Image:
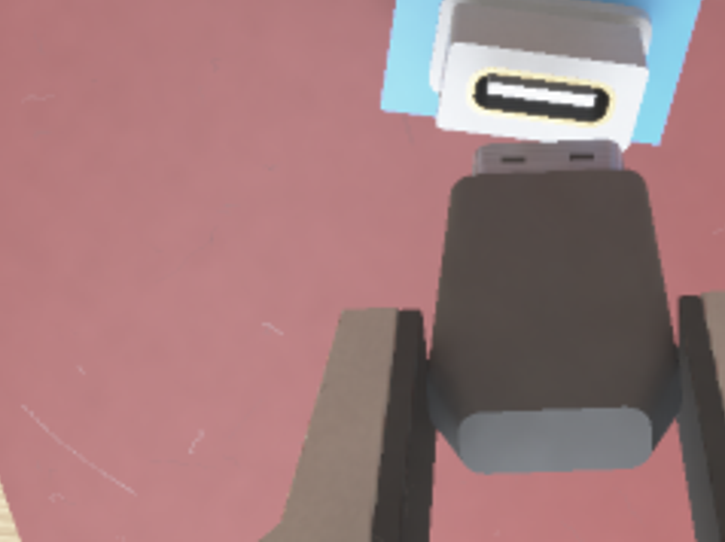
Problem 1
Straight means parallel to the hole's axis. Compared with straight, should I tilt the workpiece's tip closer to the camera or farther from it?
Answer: Closer to the camera.

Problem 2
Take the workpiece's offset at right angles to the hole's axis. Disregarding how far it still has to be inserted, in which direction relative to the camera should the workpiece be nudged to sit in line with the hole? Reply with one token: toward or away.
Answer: away

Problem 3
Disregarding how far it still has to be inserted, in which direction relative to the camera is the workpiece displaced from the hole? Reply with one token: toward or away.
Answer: toward

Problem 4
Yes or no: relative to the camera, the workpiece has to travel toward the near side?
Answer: No

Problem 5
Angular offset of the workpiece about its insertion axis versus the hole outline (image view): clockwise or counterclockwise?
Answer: counterclockwise

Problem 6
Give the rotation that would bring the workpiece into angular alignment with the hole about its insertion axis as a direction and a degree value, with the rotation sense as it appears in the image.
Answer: clockwise 13 deg

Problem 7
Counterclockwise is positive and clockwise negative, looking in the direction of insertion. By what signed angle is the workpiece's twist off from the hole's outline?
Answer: +13°
